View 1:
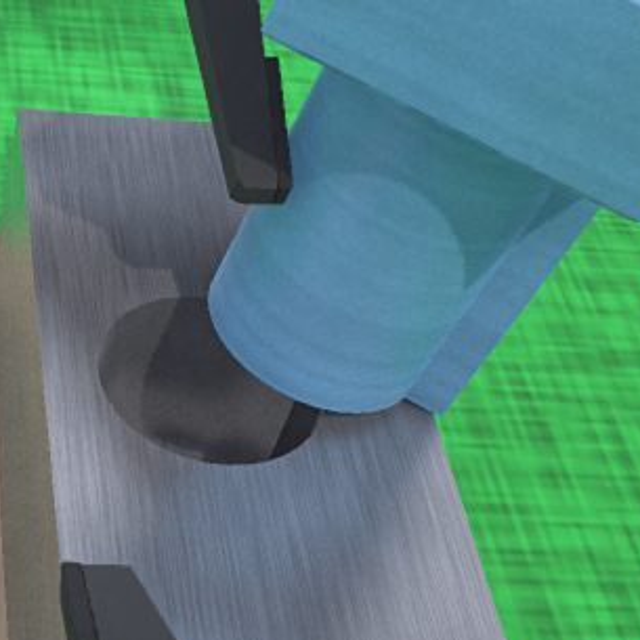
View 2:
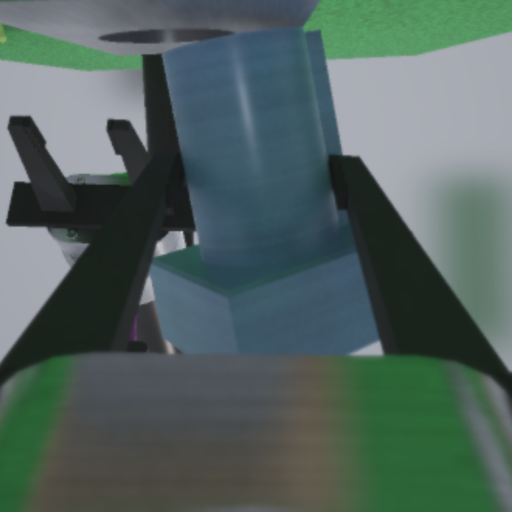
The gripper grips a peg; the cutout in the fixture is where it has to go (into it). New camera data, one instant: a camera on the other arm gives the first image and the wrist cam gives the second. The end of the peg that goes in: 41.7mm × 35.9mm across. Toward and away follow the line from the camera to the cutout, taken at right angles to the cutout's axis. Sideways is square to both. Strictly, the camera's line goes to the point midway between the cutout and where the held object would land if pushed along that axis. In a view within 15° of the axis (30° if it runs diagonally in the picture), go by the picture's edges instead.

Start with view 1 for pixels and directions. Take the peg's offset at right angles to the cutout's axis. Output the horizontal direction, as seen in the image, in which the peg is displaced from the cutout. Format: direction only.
right
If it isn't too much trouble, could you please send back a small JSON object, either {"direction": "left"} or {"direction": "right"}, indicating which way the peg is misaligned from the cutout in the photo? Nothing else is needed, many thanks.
{"direction": "right"}
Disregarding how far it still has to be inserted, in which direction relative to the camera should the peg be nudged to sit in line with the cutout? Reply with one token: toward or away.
toward
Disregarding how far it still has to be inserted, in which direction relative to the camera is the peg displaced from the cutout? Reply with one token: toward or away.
away
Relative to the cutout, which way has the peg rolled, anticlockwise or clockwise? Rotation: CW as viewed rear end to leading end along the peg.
Clockwise
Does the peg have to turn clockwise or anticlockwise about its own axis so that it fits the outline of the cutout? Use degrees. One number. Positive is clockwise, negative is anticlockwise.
-29
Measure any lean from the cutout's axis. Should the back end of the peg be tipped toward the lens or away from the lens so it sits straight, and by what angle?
Toward the lens, 4°
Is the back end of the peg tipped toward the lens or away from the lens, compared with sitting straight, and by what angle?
Away from the lens, 4°
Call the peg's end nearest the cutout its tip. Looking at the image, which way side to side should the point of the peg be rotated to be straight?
Right
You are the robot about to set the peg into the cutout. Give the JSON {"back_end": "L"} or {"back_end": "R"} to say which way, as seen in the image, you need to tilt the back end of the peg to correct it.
{"back_end": "L"}
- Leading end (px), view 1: (314, 328)
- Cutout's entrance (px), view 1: (210, 376)
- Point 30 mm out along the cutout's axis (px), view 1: (264, 228)
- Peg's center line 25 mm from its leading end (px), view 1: (388, 207)
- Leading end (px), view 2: (233, 42)
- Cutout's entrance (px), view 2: (168, 36)
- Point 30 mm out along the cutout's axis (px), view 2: (175, 149)
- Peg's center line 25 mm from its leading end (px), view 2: (251, 140)
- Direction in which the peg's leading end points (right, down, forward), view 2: [-0.18, -0.98, -0.06]
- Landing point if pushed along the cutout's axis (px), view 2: (232, 30)
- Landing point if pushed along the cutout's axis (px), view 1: (308, 342)
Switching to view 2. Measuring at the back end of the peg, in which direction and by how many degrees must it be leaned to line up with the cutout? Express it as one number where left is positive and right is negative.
+8°
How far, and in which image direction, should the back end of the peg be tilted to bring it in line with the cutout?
8° to the left
